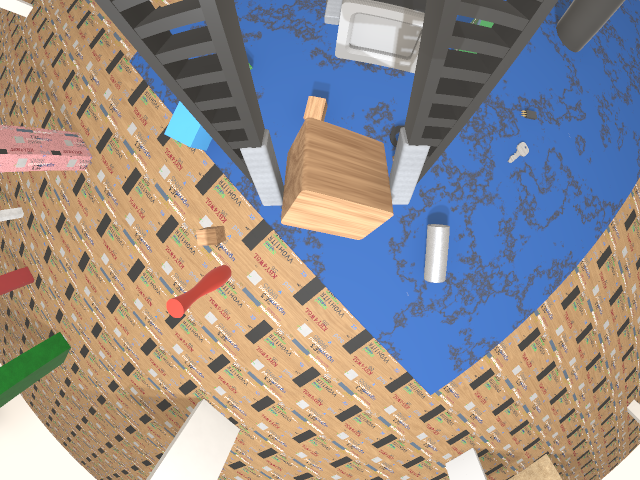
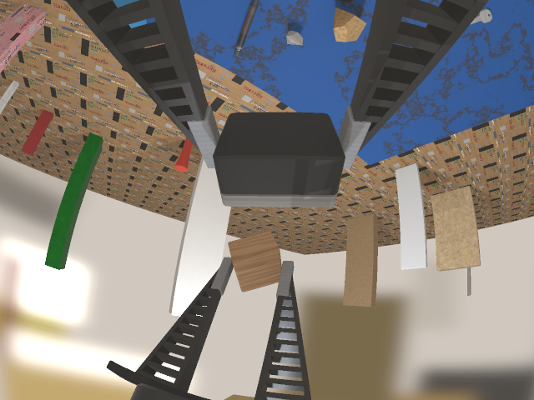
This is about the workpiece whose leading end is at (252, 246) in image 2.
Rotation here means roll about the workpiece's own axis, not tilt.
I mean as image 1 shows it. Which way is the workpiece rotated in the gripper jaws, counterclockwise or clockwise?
Clockwise
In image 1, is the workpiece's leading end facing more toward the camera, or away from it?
Away
